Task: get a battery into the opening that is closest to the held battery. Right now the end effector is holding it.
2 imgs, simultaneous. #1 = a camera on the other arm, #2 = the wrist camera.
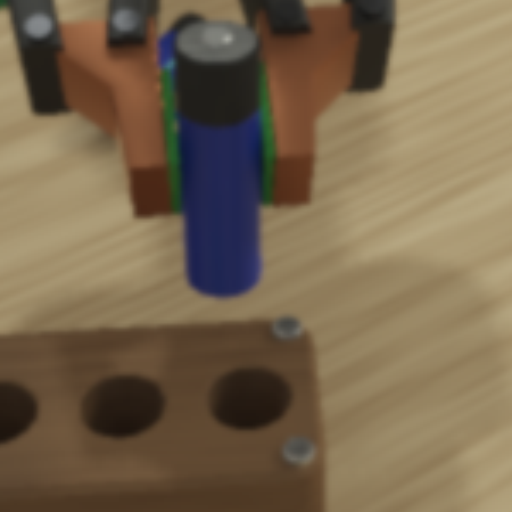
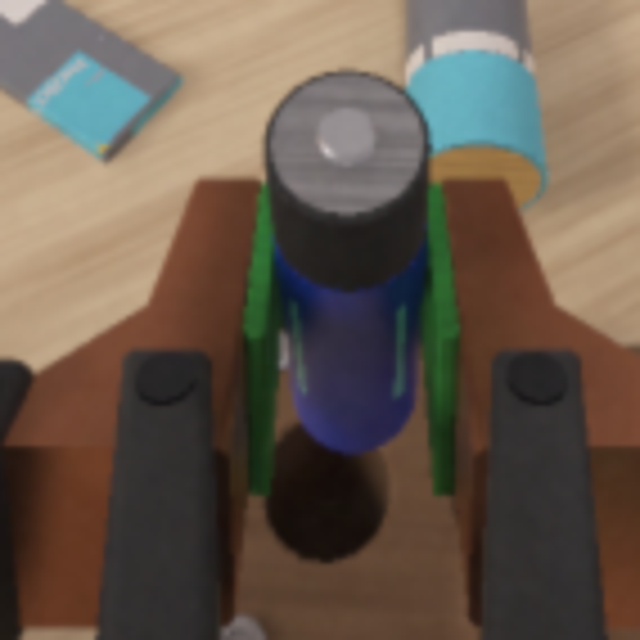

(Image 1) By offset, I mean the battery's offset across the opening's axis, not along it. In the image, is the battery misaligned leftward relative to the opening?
Yes

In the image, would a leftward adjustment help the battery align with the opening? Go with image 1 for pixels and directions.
No

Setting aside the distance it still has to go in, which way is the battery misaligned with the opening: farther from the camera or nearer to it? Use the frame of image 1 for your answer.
Farther

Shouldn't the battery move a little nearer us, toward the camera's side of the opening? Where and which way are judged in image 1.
Yes

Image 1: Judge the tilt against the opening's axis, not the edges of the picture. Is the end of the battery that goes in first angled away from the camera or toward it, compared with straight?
toward
